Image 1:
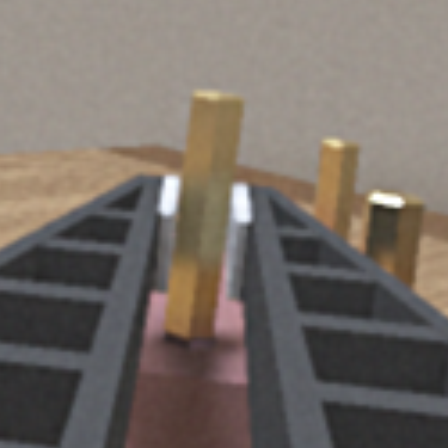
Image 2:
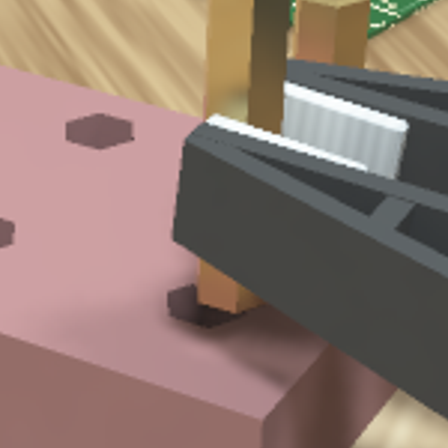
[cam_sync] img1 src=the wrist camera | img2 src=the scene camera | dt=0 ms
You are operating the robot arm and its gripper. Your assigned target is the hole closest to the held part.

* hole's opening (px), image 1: [190, 338]
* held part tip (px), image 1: [188, 331]
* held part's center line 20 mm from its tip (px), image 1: [203, 212]
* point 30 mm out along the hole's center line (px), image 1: [207, 164]
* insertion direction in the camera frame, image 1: [-0.08, 0.99, 0.12]
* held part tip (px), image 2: [232, 295]
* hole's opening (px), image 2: [206, 303]
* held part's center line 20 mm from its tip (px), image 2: [241, 139]
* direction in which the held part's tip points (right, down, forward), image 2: [0.03, 0.84, 0.55]
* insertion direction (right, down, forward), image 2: [0.03, 0.81, 0.58]
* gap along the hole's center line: 2.6 mm
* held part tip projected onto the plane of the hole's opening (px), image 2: [231, 314]
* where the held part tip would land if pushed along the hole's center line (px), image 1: [186, 346]

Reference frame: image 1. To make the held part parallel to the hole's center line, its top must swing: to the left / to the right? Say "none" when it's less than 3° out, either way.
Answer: none

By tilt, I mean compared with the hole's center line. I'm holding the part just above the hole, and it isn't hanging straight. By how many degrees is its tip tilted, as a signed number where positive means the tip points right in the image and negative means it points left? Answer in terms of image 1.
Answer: -2°

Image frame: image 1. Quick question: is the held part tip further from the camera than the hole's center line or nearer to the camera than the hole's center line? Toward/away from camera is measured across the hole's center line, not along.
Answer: nearer

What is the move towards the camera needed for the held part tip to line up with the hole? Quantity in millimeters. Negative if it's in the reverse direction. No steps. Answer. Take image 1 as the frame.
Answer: -3.6

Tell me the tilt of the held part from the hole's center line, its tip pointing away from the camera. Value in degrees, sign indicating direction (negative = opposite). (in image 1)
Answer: -1
